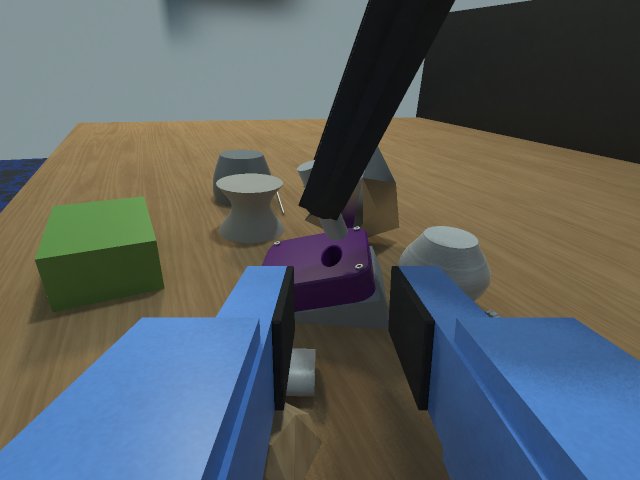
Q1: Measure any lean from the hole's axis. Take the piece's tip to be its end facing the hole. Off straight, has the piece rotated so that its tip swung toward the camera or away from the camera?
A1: Toward the camera
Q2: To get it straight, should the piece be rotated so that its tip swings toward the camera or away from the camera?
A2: Away from the camera
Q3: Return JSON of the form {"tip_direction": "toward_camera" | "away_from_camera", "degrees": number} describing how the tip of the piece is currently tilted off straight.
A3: {"tip_direction": "toward_camera", "degrees": 3}
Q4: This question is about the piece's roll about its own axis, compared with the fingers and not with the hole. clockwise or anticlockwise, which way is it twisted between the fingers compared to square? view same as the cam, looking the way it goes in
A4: anticlockwise
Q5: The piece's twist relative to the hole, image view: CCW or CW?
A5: CCW
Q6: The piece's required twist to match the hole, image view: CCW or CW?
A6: CW
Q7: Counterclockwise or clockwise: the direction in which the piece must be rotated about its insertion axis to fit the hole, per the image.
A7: clockwise
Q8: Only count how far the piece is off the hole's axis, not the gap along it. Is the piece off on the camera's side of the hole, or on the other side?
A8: the camera's side
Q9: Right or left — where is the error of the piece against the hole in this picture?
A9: Right
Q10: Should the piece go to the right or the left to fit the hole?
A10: It should go to the left.
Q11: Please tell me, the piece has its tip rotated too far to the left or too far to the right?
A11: Too far to the right.
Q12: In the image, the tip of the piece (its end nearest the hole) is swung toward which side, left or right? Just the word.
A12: right
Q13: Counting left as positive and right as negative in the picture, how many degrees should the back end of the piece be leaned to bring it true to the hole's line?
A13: -9°
